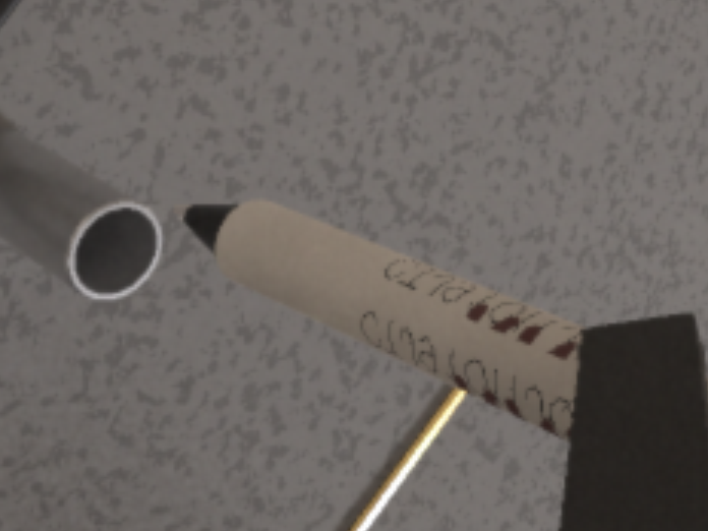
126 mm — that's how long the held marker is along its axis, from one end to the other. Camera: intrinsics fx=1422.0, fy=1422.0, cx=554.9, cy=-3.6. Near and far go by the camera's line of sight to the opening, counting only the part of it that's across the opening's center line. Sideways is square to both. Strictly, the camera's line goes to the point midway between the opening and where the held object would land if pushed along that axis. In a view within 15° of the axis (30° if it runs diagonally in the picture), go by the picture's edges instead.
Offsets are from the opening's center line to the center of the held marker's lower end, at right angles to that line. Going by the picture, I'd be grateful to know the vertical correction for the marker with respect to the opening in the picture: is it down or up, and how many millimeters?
Down, 10.5 mm

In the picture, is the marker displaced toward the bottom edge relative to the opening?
No

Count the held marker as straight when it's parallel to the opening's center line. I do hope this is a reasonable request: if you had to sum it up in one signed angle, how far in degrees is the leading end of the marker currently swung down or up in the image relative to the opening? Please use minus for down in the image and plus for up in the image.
-3.2°

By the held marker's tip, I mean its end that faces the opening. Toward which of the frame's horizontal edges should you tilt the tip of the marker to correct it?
Toward the top edge

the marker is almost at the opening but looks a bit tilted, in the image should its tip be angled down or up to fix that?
its tip should be angled up.
